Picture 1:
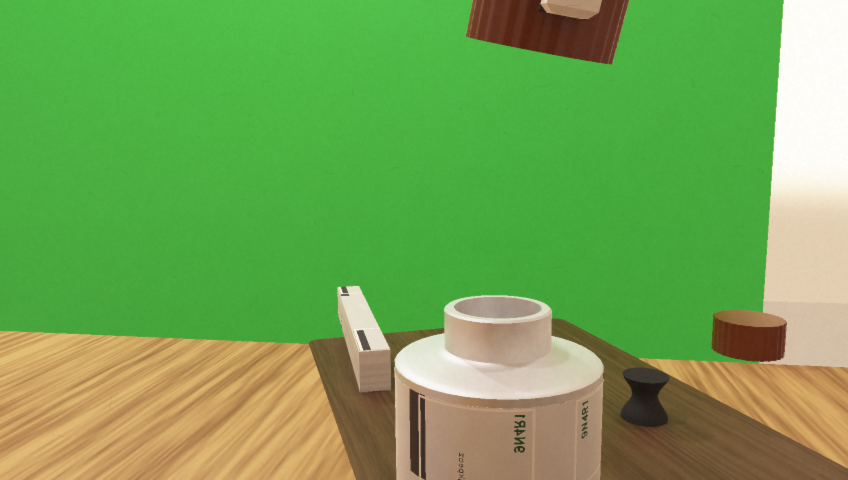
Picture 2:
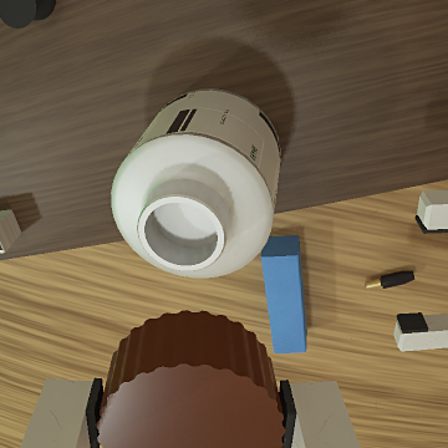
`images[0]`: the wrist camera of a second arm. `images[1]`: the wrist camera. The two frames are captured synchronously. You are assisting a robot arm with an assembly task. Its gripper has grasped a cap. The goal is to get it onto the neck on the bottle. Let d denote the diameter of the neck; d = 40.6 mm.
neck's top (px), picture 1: x=497, y=306
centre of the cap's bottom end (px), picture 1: x=538, y=50
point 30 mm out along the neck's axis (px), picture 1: x=498, y=228
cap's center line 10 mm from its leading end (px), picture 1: x=545, y=18
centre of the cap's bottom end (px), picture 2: x=191, y=379
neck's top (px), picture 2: x=180, y=235
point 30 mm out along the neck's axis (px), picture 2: x=164, y=275
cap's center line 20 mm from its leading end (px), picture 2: x=190, y=425
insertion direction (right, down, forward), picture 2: [0.18, -0.44, 0.88]
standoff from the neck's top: 91 mm
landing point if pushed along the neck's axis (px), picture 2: x=233, y=219
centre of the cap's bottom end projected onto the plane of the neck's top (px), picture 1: x=533, y=323

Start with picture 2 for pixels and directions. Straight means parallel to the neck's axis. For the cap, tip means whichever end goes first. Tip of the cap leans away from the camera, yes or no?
Yes

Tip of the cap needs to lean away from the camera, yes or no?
No

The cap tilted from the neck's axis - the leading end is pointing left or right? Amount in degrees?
left, 8°

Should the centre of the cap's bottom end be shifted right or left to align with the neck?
left

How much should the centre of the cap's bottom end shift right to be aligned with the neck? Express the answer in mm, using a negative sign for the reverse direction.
-20

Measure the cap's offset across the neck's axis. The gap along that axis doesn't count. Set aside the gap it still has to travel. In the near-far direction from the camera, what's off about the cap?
It's too near the camera.

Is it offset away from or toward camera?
Toward
